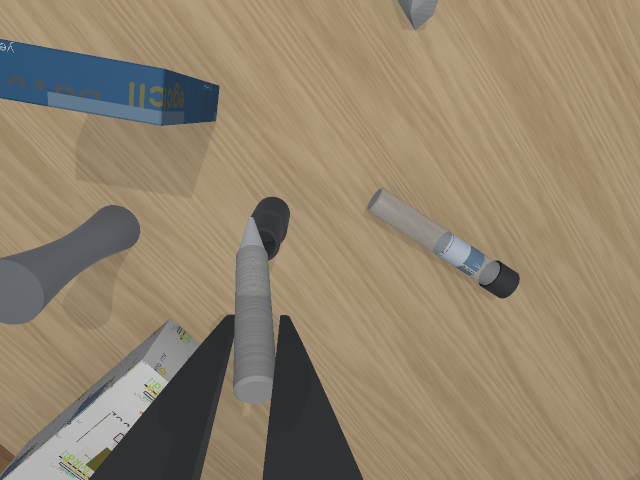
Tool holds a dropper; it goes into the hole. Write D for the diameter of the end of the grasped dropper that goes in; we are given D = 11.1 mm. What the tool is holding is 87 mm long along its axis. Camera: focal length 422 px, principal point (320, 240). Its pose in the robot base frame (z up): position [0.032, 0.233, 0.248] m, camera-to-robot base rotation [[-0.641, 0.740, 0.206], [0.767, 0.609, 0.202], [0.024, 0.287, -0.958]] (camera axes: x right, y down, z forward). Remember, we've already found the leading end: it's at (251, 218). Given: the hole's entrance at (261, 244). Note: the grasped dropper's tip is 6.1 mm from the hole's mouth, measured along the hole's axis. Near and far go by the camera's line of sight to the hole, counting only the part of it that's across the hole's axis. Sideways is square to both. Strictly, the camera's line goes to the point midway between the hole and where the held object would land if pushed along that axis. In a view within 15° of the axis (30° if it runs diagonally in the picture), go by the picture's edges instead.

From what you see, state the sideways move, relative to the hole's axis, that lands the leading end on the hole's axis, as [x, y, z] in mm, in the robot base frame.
[8.5, 11.3, 0.0]
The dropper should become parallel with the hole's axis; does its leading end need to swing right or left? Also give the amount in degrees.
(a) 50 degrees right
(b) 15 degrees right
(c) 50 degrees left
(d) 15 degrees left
b
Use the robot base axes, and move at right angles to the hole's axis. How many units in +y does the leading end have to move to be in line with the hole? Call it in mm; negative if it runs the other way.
11.3
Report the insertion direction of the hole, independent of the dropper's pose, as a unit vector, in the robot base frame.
[0.00, 0.00, -1.00]
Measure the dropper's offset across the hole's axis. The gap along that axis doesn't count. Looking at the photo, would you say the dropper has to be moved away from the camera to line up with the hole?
Yes
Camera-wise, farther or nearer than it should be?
Nearer
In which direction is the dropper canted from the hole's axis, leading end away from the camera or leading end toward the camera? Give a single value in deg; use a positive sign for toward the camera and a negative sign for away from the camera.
15
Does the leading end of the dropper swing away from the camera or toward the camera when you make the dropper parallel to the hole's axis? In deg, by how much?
Away, 15 degrees
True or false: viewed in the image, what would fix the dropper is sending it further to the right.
True
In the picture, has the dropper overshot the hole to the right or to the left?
It has overshot to the left.
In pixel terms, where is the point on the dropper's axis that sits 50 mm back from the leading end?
(253, 298)
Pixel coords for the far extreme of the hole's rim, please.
(255, 257)
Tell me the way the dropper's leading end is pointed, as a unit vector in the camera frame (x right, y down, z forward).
[-0.14, -0.59, 0.80]
